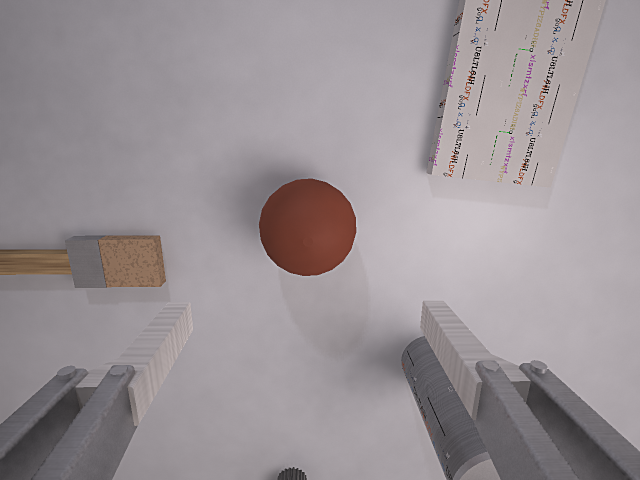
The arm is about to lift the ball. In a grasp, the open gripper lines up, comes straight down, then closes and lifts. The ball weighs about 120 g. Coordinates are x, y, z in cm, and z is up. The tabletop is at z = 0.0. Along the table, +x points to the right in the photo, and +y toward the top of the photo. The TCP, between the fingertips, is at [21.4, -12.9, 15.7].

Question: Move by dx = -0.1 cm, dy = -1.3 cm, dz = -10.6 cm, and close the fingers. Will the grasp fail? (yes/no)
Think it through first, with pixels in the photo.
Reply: Open fingertips: [236, 259] and [375, 259]
Their height above the table: 5.1 cm
Way in: clear.
The fingers overlap it by 1.9 cm from their tips.
They meet a corner or a slope.
That's too steep for friction to hold.
Answer: yes
